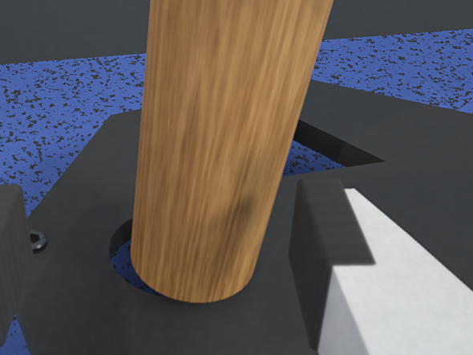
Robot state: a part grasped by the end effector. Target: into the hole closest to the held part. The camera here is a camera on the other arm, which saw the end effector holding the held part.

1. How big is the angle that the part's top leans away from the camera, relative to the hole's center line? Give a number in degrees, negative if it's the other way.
-1
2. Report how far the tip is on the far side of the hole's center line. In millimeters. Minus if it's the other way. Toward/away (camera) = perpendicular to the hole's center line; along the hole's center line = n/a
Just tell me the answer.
-4.2
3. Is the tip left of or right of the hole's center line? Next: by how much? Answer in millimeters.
right, 4.9 mm
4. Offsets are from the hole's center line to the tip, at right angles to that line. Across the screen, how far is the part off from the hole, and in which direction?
4.9 mm to the right
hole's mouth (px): (170, 251)
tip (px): (192, 255)
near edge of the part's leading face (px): (186, 301)
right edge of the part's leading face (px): (254, 264)
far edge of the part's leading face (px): (197, 215)
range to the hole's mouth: 14.6 cm
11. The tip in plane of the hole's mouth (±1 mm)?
no
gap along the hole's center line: 3.5 mm
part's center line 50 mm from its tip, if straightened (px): (227, 34)
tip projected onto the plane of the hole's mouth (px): (190, 266)
